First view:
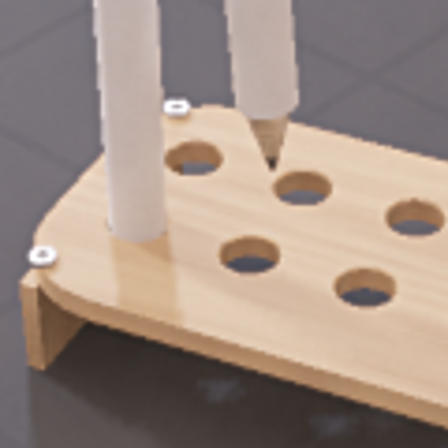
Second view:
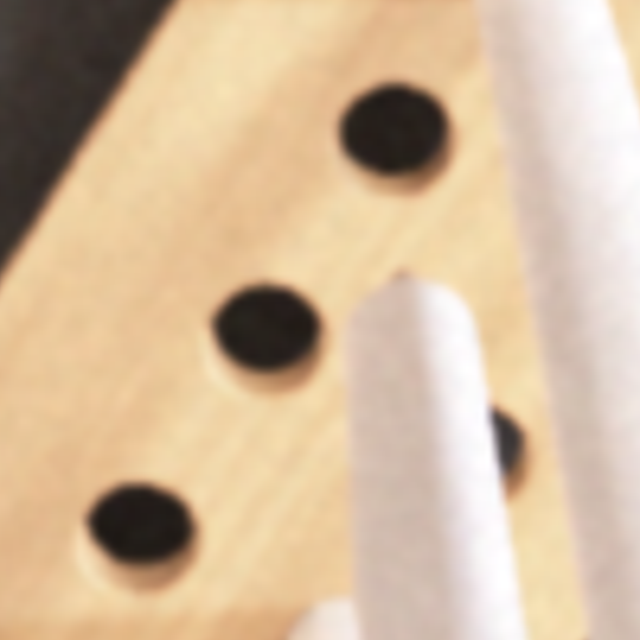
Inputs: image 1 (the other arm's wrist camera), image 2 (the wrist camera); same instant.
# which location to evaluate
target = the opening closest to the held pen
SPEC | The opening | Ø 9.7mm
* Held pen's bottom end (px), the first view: (272, 169)
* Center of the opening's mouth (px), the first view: (250, 254)
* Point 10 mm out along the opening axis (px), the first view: (249, 201)
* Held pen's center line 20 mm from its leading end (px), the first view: (262, 55)
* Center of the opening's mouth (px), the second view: (393, 141)
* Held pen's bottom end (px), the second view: (401, 274)
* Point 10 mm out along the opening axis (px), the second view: (398, 196)
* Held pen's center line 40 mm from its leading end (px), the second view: (428, 547)
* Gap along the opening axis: 15.5 mm
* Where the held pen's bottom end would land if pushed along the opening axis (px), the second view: (394, 184)
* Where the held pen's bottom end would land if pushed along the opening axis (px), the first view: (273, 252)
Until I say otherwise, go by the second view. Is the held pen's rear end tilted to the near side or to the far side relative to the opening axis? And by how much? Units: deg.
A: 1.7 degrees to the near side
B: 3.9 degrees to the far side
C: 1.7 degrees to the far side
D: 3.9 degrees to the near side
D
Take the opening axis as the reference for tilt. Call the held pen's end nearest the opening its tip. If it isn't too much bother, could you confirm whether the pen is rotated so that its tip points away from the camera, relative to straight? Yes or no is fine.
Yes
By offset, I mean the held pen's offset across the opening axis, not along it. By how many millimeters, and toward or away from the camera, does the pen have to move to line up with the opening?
3.6 mm toward the camera.
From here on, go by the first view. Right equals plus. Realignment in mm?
-3.6 mm
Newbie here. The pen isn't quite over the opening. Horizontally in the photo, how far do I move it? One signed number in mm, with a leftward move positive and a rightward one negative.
+3.6 mm
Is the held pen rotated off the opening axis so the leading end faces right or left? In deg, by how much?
Right, 3.9 degrees
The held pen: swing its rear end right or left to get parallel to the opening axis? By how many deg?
Right, 3.9 degrees
